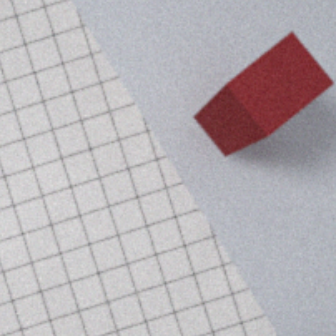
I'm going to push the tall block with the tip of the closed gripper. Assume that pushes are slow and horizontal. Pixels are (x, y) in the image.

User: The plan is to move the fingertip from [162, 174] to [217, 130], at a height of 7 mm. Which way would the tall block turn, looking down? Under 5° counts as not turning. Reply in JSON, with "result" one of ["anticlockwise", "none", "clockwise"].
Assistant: {"result": "none"}
